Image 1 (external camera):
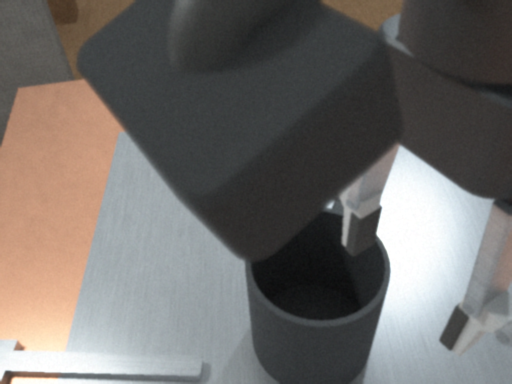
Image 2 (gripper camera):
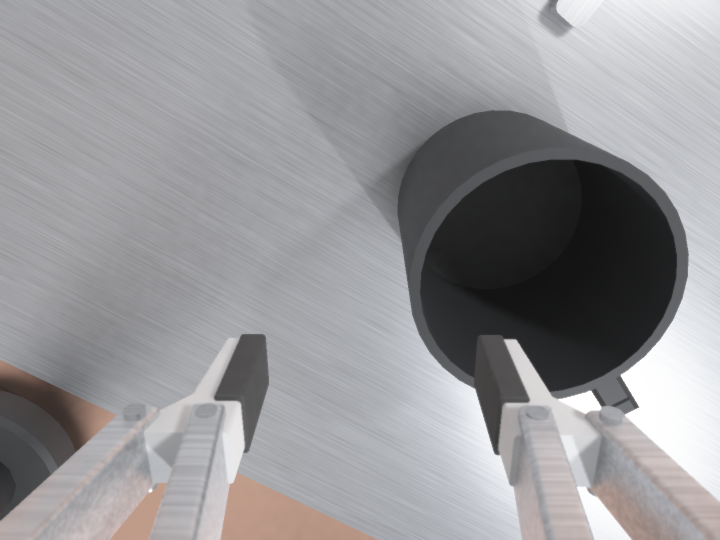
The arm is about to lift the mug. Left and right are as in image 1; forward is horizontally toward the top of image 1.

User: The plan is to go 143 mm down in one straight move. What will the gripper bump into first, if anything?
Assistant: The mug
